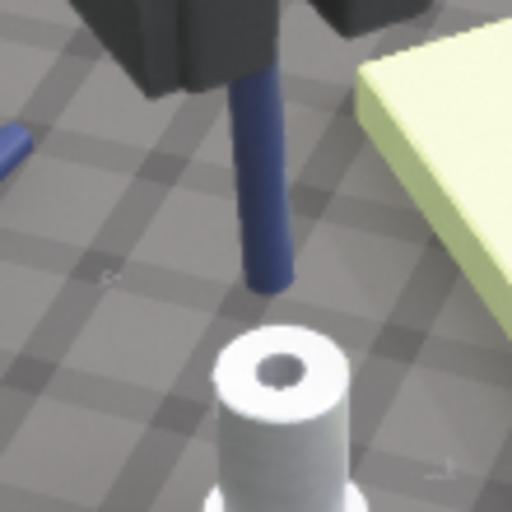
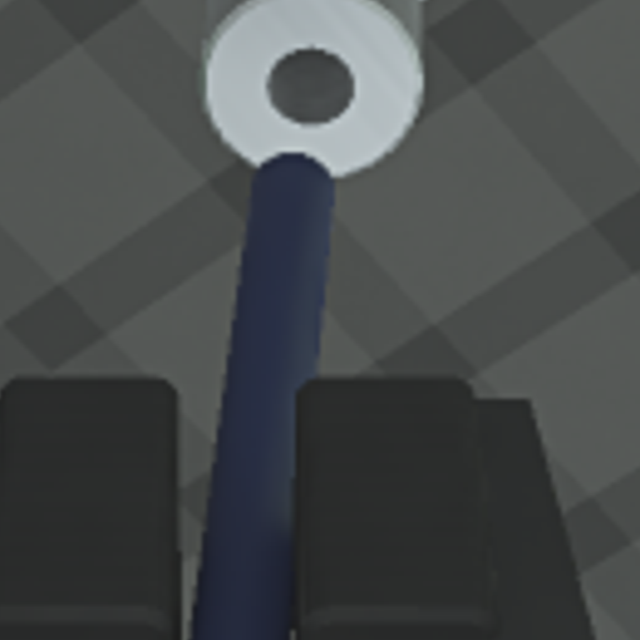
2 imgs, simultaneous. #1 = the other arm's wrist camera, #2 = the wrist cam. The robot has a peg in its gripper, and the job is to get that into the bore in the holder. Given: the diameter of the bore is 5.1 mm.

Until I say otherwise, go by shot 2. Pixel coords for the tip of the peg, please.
[293, 188]
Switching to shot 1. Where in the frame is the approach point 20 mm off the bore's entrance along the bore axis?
[275, 207]
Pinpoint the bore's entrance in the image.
[280, 370]
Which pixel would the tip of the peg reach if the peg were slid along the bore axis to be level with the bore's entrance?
[272, 372]
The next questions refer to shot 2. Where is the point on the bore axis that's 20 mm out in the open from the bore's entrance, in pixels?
[303, 267]
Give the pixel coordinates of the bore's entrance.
[310, 87]
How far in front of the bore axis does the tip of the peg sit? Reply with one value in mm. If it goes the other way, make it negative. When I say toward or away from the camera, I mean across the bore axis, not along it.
+0.1
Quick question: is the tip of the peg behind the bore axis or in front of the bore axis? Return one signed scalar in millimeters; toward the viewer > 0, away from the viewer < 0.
+0.1
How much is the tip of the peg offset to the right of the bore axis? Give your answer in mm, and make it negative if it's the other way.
-0.8
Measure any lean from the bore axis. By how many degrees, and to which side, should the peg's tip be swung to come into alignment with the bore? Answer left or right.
2 degrees, left
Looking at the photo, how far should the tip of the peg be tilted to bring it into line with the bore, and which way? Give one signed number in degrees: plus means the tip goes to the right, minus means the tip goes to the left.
-2°
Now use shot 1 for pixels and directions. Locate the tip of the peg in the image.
[269, 277]
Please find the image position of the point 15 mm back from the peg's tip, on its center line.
[259, 148]
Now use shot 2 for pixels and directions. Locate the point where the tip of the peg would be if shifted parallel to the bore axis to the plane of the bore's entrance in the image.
[297, 84]
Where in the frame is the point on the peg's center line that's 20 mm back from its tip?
[269, 388]
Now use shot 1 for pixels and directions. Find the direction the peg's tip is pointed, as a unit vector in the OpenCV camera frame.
[0.13, 0.56, 0.82]
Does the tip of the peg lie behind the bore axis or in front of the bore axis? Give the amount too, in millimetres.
0.2 mm in front
